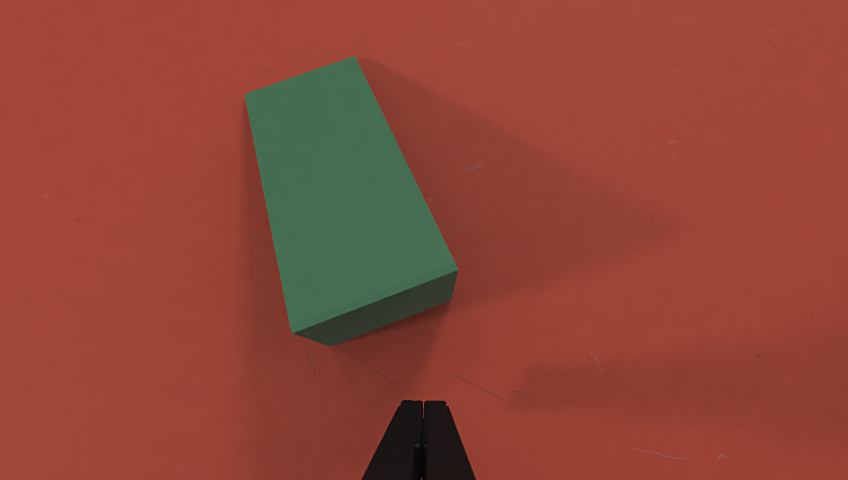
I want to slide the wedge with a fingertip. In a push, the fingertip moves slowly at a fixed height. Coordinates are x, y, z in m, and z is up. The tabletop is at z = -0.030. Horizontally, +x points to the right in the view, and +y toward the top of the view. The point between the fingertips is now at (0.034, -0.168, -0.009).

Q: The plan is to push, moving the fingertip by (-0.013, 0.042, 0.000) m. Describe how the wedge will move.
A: It slides along with almost no turn.
